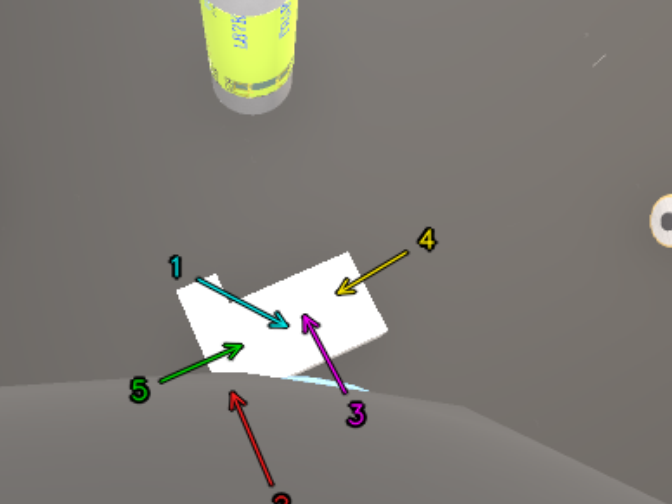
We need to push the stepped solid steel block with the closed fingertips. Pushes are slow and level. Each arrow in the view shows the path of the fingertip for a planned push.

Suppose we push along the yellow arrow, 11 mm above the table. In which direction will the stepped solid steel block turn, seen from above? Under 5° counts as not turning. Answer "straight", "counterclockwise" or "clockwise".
straight
